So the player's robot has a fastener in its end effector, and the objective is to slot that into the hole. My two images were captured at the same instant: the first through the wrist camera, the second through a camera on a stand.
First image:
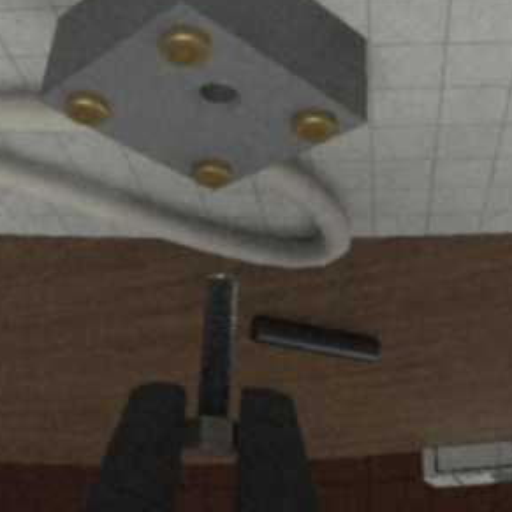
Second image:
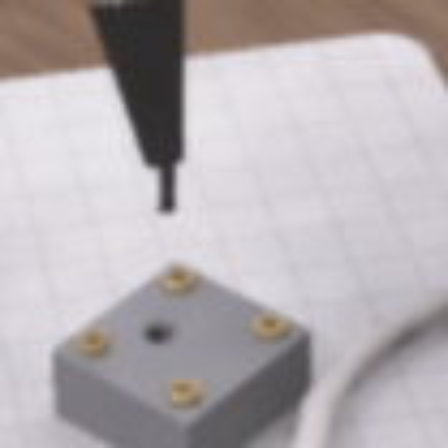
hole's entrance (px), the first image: (217, 97)
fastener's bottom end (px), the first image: (222, 279)
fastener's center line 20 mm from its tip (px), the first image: (211, 435)
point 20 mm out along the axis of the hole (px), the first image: (204, 227)
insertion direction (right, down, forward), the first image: [0.02, -0.82, 0.57]
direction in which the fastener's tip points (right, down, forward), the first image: [0.02, -0.82, 0.57]
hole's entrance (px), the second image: (159, 331)
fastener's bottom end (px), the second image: (166, 209)
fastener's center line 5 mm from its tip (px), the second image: (165, 187)
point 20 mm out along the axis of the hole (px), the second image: (157, 245)
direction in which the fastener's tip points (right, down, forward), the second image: [0.06, 0.83, 0.55]
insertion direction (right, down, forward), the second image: [0.06, 0.83, 0.55]
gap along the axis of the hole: 26.2 mm
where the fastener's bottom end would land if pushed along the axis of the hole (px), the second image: (168, 322)
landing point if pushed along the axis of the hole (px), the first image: (236, 106)
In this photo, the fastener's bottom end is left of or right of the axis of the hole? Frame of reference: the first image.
right
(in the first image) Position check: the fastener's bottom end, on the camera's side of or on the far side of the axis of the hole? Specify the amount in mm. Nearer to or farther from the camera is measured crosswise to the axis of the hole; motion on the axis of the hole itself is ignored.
far side, 1.7 mm
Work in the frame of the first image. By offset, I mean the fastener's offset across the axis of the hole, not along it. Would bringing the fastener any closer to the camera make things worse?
No
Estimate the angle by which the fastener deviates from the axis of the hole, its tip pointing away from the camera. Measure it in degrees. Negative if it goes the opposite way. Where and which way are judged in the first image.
0
